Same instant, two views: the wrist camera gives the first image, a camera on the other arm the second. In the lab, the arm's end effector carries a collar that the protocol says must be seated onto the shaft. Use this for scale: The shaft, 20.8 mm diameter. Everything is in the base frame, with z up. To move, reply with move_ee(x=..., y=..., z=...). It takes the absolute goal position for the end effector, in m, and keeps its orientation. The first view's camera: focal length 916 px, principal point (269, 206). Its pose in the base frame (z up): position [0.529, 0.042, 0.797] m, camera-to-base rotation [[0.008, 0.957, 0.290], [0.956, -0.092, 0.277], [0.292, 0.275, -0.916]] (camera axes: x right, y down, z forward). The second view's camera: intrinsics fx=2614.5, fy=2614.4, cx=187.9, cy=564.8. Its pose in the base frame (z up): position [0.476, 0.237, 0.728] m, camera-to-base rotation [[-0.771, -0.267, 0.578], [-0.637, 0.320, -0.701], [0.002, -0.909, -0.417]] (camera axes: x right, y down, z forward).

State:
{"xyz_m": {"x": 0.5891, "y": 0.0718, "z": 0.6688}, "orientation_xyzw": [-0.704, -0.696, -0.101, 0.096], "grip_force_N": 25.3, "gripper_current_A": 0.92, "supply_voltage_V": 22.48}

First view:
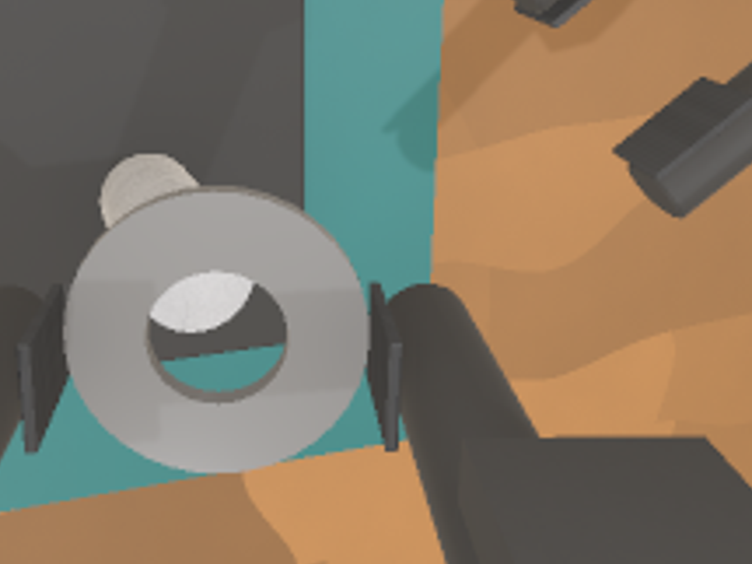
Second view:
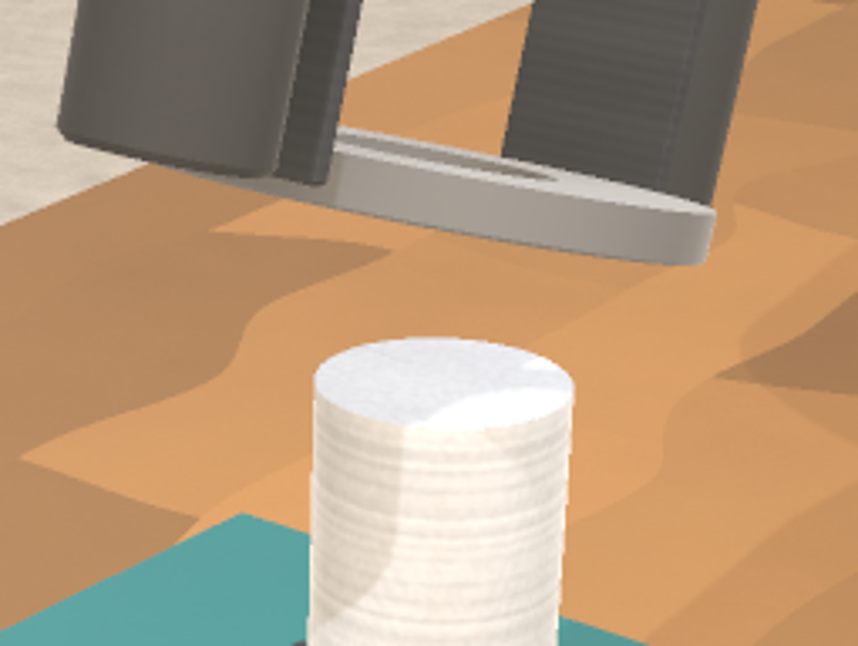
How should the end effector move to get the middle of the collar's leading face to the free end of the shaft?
move_ee(x=0.5854, y=0.0716, z=0.6547)
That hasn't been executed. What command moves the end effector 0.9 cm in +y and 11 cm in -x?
move_ee(x=0.4791, y=0.0808, z=0.6688)
